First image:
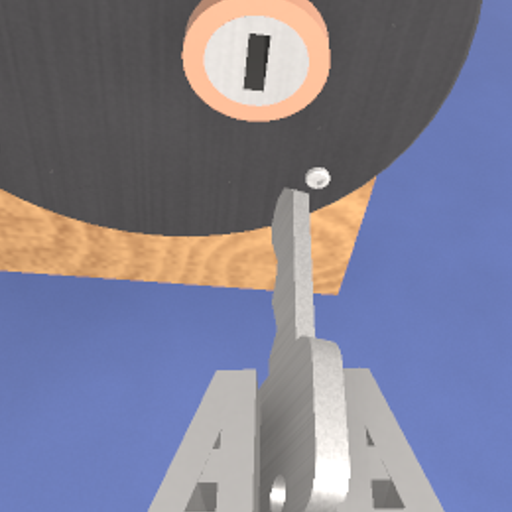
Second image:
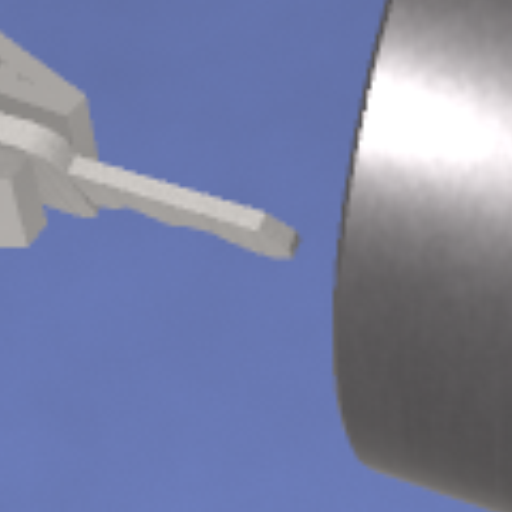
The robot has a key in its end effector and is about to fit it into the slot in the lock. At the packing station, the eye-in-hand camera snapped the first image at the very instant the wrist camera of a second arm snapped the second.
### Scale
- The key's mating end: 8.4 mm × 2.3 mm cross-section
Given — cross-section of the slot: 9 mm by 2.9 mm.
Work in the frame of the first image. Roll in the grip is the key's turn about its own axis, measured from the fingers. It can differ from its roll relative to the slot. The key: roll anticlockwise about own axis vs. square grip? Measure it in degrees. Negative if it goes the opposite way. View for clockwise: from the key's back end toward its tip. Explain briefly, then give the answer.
Across its tip, its midline runs from (280,194) to (296,198)
Square in the fingers, that would run from (280,196) to (296,196)
So it's rolled about 23° clockwise
=> -23

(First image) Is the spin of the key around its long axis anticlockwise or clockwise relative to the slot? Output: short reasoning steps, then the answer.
Across its tip, its midline runs from (280,194) to (296,198)
Matched to the slot, that would run from (280,195) to (296,196)
So it's rolled about 15° clockwise
=> clockwise

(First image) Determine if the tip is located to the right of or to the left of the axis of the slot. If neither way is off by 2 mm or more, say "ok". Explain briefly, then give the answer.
Tip at (288,196), slot at (256,63)
Gap along the axis ≈ 13.4 mm
Pushed straight in, it lands at (287,132)
Its miss has a component of 31.2 px to the right
Scale that way ≈ 6.95 px/mm
Offset = 31.2 / 6.95 = 4.5 mm
=> right

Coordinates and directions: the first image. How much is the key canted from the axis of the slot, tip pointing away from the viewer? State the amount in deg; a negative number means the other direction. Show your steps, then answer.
If it were straight, the key would be seen about 45° from end-on
It's seen about 45° from end-on
Its back end leans 45 - 45 = 0°
=> 0

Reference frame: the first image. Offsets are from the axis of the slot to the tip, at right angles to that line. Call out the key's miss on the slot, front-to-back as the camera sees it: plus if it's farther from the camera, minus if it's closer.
+12.1 mm

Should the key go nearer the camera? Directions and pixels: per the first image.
Yes

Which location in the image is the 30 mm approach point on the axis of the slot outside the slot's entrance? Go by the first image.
(251,226)

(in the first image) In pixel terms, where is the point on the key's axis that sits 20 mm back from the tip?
(290,315)

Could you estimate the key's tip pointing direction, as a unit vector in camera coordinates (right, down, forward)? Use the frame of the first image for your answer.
[-0.01, -0.78, 0.63]

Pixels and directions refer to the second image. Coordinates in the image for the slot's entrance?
(422,171)

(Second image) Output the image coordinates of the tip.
(294,244)

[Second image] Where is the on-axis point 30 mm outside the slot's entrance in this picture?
(168,99)

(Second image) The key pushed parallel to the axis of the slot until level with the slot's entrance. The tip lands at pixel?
(407,278)

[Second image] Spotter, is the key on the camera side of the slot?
No

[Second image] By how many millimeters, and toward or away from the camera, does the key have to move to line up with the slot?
6.2 mm toward the camera.
